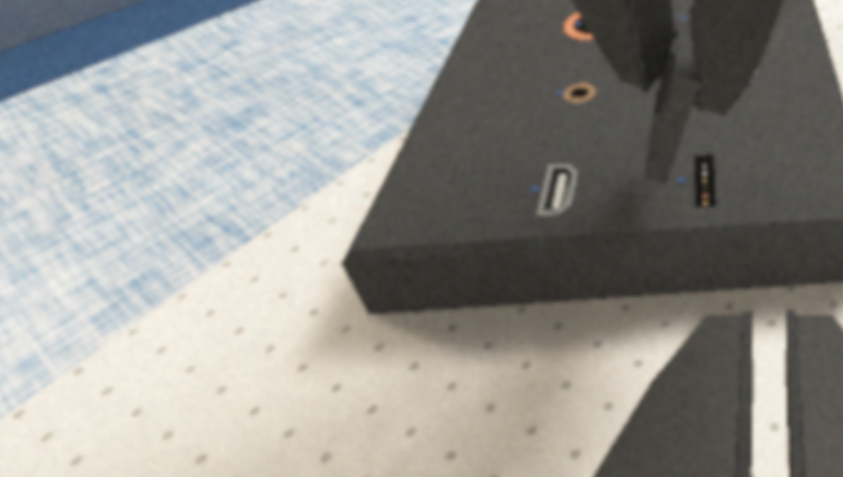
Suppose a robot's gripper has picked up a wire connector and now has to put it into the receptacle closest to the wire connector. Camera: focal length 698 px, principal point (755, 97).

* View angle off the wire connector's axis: 46 degrees
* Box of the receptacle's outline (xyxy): [693, 153, 716, 208]
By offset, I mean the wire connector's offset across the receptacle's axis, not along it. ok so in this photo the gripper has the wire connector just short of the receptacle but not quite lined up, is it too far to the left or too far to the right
too far to the left
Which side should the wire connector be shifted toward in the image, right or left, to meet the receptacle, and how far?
Right, 9.9 mm
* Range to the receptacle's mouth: 16.6 cm
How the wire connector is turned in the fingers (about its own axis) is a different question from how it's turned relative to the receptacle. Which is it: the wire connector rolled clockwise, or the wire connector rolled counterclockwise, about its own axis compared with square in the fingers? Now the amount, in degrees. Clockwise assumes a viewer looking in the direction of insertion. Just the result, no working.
28 degrees counterclockwise
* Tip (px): (658, 153)
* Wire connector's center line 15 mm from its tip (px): (673, 104)
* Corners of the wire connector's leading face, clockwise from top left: (650, 123), (671, 128), (666, 184), (643, 180)
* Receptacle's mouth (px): (704, 179)
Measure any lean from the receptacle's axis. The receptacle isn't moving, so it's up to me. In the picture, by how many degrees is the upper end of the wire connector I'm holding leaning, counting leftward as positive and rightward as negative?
-17°
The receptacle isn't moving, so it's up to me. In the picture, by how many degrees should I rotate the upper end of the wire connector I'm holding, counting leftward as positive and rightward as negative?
17°
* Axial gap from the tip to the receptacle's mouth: 10.3 mm
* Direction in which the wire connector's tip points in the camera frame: [-0.30, 0.74, 0.61]
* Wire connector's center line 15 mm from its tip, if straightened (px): (651, 99)
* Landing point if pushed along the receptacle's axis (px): (662, 186)
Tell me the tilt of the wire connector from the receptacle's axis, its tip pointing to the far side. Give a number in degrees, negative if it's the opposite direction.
6
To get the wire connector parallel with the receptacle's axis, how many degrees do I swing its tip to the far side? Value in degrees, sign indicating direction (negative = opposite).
-6
